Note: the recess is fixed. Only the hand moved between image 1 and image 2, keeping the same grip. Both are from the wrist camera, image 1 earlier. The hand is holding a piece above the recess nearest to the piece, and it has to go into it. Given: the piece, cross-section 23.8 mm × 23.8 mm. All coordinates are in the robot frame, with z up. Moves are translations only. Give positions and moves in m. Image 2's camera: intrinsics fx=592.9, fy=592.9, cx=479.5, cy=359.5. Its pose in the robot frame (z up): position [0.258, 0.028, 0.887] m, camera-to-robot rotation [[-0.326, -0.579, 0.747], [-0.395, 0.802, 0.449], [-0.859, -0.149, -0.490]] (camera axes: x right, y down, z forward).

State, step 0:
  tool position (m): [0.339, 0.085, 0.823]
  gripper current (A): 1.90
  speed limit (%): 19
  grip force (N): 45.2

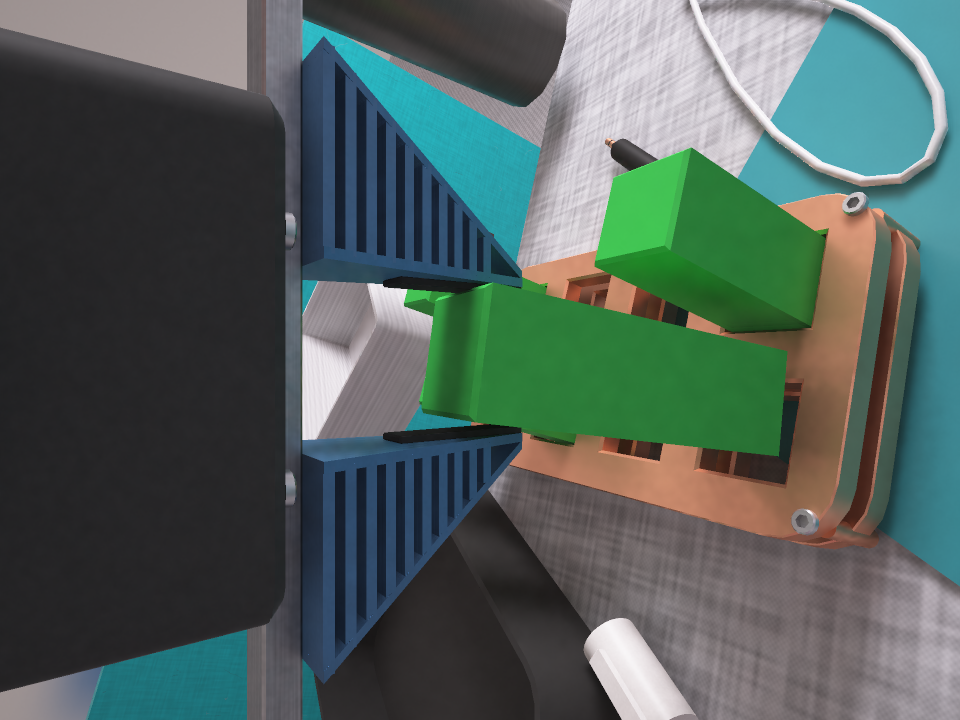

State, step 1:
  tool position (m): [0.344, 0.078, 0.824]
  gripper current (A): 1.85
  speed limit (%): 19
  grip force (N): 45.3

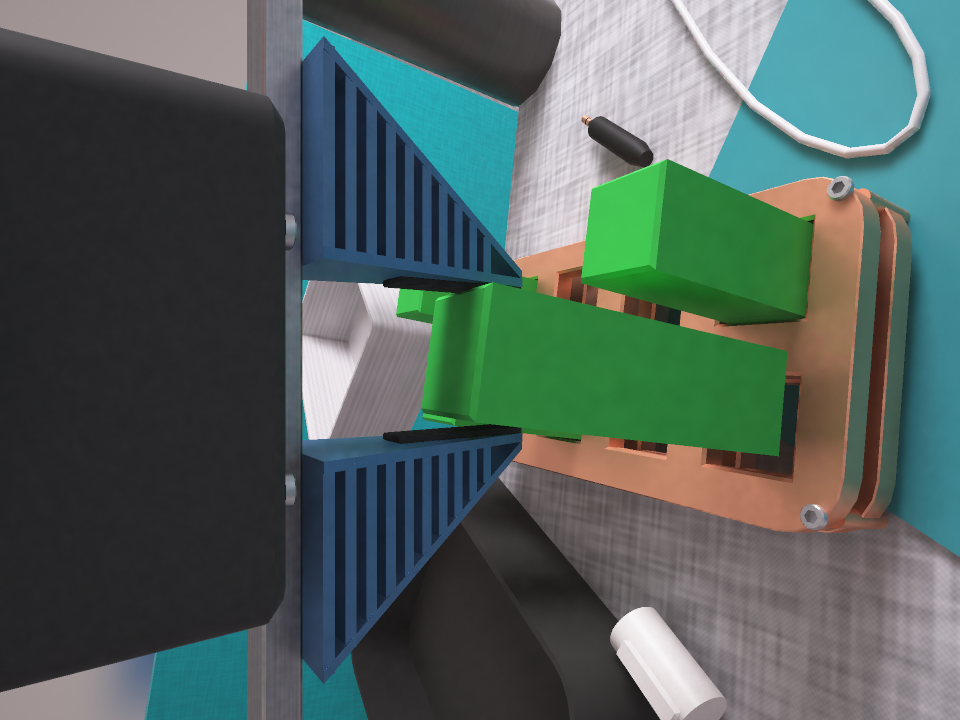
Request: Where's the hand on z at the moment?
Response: 0.824 m
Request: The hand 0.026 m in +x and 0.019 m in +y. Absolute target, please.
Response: [0.370, 0.097, 0.824]
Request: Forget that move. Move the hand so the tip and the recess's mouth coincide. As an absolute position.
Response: [0.346, 0.085, 0.812]
